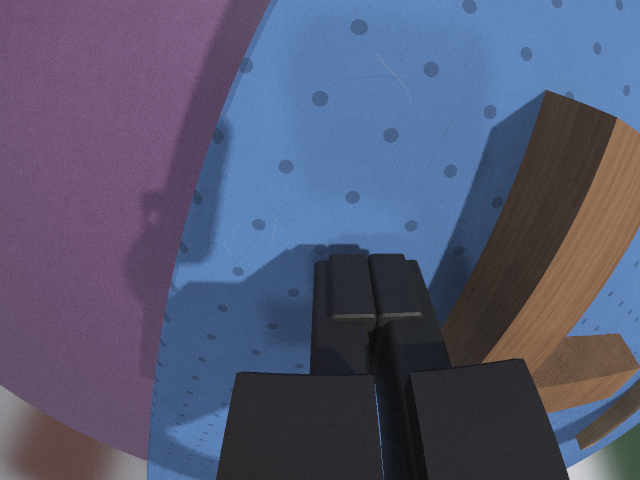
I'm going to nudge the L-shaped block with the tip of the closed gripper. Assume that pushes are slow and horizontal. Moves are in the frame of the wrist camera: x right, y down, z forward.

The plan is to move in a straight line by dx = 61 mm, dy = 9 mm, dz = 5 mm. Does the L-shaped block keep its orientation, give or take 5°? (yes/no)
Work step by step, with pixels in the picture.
The push goes from [363, 292] to [534, 308].
In the picture, it goes mostly right.
The center of mass is at [547, 344].
The push's line passes above the center of mass.
Pushing right, above the center of mass, turns it clockwise.
Answer: no

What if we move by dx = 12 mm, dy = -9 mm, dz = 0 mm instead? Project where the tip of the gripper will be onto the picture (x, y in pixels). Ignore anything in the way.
[407, 258]

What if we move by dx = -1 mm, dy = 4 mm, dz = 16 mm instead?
[352, 297]

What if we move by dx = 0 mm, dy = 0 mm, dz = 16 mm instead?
[357, 283]

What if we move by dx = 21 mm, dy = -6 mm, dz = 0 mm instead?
[438, 270]
